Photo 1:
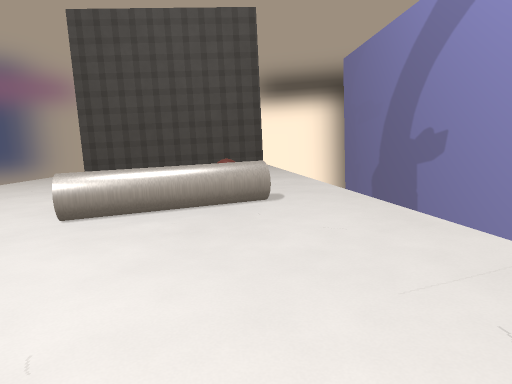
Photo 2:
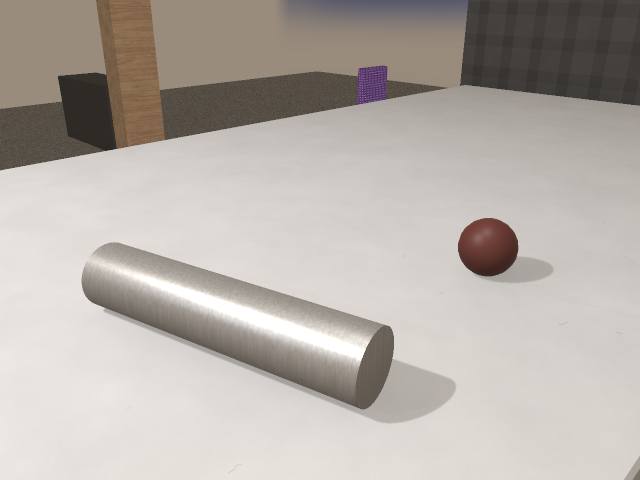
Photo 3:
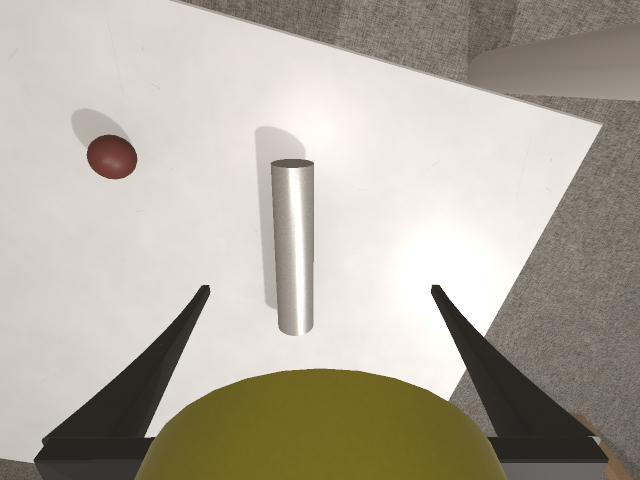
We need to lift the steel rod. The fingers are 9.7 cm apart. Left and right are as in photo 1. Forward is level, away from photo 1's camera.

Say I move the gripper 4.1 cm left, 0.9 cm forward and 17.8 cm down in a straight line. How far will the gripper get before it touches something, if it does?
All the way
